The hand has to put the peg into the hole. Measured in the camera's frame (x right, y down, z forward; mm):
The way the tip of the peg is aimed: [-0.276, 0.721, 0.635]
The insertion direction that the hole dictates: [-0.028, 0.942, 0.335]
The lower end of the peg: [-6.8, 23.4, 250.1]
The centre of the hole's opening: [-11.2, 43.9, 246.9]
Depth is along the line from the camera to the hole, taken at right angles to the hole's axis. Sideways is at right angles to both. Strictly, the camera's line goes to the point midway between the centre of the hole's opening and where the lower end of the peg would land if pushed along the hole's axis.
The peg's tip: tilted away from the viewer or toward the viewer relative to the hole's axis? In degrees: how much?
Away, 22°
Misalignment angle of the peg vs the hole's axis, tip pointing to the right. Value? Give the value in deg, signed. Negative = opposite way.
-14
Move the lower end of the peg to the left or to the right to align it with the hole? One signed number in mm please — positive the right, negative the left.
-4
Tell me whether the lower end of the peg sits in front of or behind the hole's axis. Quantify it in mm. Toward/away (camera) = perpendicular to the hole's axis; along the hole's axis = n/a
Behind, 10 mm
